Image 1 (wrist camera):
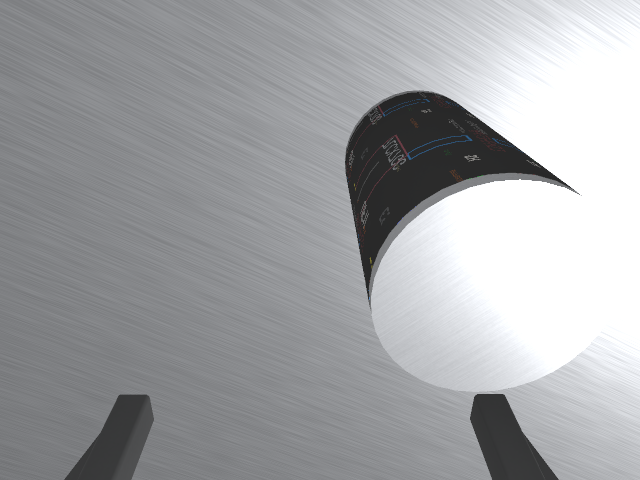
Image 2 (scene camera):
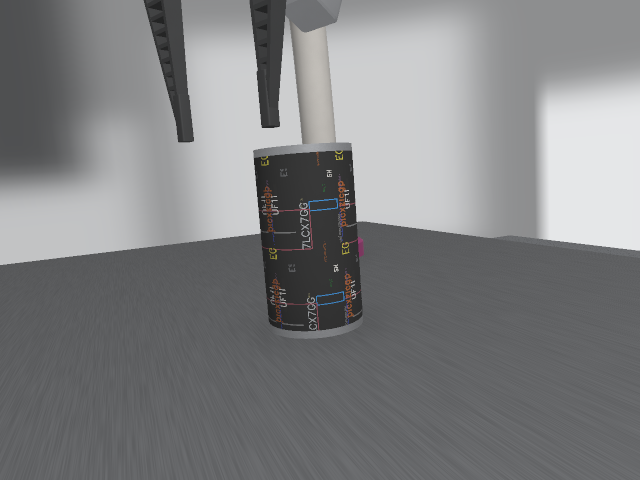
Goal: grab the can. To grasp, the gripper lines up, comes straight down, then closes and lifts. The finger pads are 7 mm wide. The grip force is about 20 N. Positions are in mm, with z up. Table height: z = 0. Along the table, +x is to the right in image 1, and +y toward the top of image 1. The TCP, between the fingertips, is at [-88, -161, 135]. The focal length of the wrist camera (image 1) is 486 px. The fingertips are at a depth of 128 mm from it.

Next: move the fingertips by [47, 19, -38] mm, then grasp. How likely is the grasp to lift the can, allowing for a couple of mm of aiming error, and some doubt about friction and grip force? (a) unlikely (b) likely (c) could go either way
b

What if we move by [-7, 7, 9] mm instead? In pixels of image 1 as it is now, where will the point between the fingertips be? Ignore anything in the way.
[282, 415]

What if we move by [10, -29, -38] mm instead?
[339, 386]

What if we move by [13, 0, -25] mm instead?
[354, 345]

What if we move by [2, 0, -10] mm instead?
[319, 379]
